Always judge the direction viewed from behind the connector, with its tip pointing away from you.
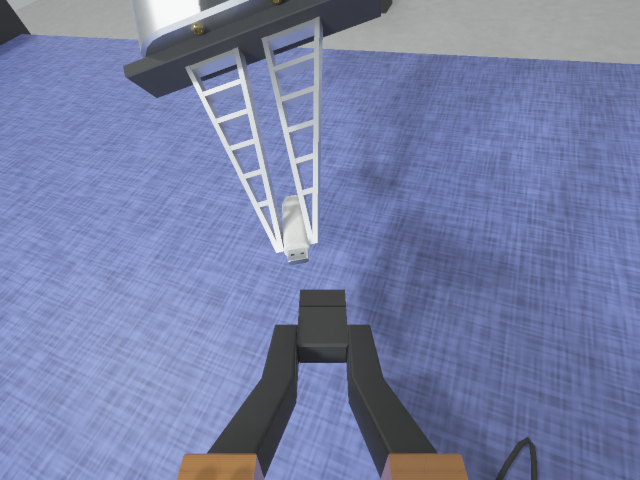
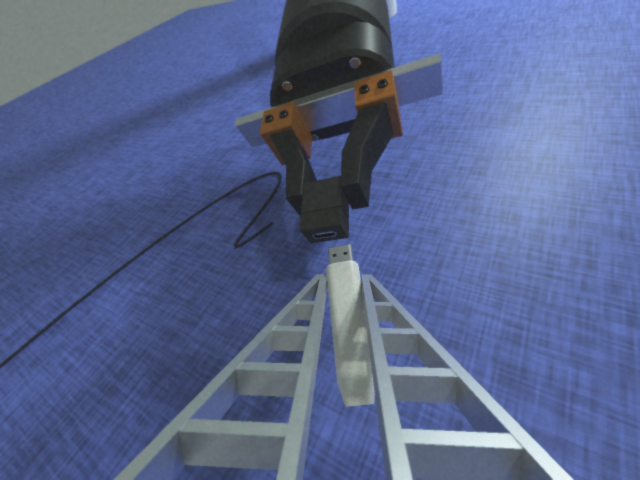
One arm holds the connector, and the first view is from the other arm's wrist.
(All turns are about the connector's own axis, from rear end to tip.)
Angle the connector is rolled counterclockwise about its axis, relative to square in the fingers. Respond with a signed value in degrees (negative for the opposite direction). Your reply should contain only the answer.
11
